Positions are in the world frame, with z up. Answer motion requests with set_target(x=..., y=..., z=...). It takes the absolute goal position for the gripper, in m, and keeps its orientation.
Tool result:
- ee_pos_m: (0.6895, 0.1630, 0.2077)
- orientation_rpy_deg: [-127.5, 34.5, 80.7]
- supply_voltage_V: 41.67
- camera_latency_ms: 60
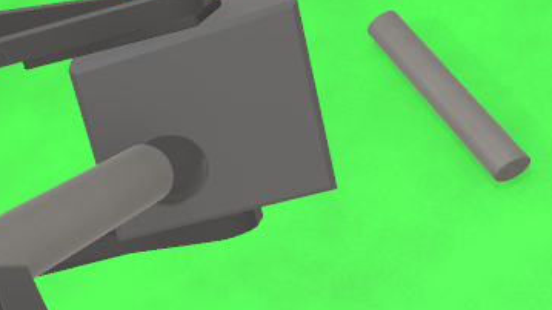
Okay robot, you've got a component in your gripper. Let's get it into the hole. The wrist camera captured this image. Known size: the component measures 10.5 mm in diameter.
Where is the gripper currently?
(0.6895, 0.1630, 0.2077)
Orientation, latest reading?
[-127.5, 34.5, 80.7]
